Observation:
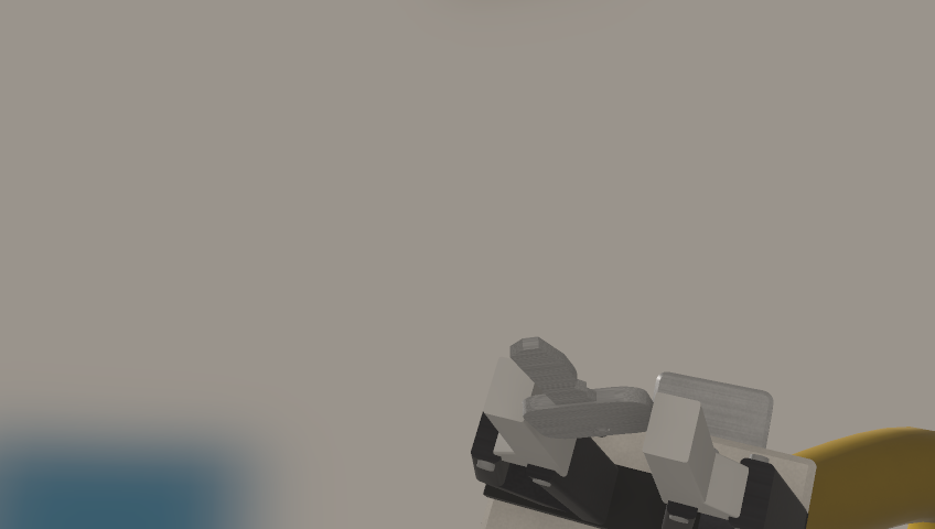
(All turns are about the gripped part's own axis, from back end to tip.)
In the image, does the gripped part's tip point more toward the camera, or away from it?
toward
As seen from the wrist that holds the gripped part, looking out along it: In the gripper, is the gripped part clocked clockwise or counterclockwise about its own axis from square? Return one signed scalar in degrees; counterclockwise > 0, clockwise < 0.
-17.9
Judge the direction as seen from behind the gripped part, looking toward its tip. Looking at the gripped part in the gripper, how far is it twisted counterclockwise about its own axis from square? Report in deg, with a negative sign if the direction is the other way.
-17.9
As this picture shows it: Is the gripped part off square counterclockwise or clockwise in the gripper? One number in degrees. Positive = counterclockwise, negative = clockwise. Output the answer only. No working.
+17.9
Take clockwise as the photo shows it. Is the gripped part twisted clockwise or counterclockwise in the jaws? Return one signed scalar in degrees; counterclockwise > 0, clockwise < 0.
+17.9
